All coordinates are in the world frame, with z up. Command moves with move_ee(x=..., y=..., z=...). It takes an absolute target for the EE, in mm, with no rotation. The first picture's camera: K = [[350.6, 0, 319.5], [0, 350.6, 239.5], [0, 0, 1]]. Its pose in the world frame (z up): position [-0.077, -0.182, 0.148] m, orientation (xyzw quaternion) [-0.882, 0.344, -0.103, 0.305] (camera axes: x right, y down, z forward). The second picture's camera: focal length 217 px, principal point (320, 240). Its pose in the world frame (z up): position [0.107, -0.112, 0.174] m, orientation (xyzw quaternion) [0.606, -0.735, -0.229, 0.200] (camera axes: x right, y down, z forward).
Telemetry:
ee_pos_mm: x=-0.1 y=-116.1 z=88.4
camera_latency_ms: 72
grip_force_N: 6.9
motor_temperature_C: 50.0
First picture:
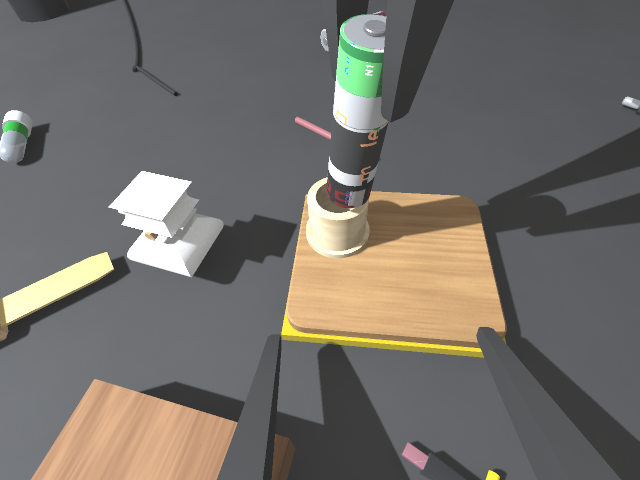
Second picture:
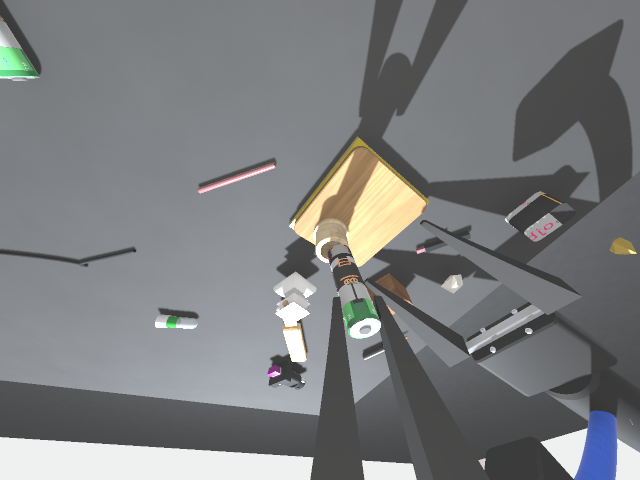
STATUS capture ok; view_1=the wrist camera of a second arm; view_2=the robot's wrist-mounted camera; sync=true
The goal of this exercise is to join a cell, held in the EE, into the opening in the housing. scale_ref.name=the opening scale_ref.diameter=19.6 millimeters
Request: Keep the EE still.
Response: move_ee(x=-0.1, y=-116.1, z=88.4)
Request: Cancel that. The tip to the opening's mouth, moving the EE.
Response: move_ee(x=-1.2, y=-111.3, z=82.7)
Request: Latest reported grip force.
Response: 6.9 N
